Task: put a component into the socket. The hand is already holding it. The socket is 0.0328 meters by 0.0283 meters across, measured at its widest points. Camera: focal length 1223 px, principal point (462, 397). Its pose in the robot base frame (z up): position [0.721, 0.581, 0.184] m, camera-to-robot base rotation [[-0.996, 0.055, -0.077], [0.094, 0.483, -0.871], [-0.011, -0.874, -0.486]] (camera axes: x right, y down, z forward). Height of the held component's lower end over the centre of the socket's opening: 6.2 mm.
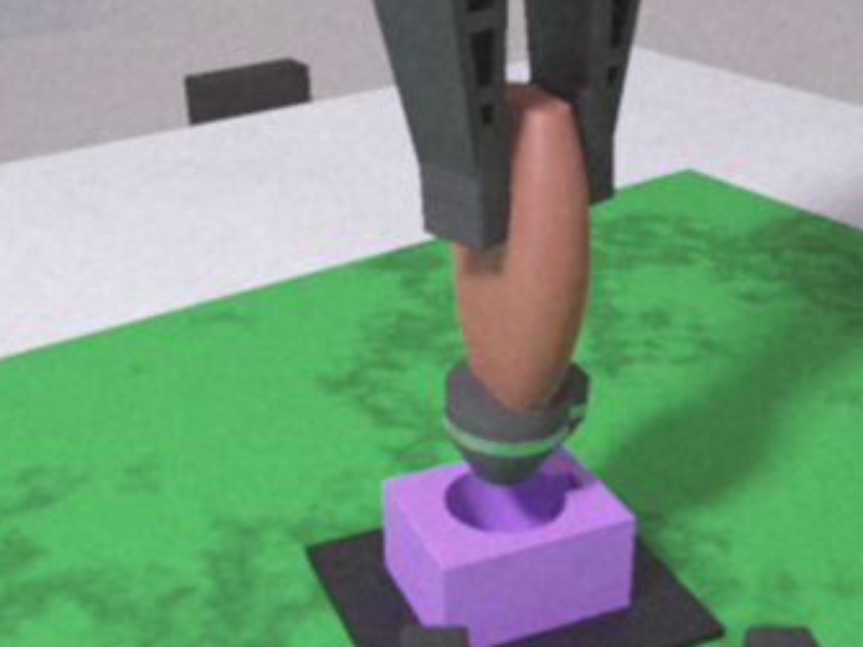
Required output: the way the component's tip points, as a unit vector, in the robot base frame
[0.06, -0.02, -1.00]
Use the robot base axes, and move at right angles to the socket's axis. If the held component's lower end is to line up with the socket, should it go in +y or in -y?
+y
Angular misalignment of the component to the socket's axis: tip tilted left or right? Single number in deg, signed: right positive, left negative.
-3
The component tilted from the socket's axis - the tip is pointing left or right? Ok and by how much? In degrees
3° left
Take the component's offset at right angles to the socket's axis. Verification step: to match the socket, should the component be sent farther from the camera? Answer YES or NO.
NO
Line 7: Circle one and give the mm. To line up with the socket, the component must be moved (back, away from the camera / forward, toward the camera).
Forward, toward the camera, 2.1 mm
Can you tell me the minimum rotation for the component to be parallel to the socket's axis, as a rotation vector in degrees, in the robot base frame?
[1, 3, 0]
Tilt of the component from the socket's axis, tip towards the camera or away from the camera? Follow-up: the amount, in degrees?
1° away
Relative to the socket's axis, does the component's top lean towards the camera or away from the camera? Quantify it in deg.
1° towards
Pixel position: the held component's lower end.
(502, 470)
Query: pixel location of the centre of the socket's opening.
(505, 497)
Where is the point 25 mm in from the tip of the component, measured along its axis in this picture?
(509, 374)
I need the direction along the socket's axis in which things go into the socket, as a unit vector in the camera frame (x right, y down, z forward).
[0.01, 0.87, 0.49]
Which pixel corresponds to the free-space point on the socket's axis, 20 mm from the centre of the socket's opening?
(505, 422)
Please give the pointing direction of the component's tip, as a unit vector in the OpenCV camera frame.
[-0.05, 0.86, 0.50]
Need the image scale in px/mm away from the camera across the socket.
2.4
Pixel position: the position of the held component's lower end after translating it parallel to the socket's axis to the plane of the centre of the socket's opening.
(501, 492)
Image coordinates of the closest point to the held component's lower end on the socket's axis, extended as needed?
(505, 475)
